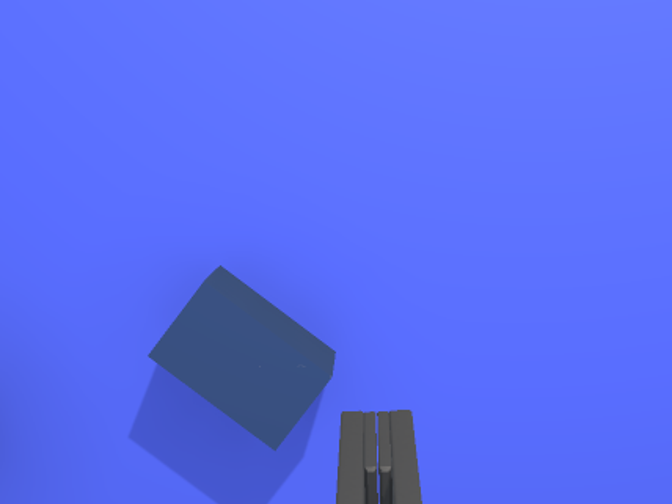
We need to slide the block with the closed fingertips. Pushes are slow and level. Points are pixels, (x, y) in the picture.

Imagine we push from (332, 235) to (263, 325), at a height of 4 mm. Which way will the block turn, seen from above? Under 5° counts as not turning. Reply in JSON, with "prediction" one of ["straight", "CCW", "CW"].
{"prediction": "straight"}
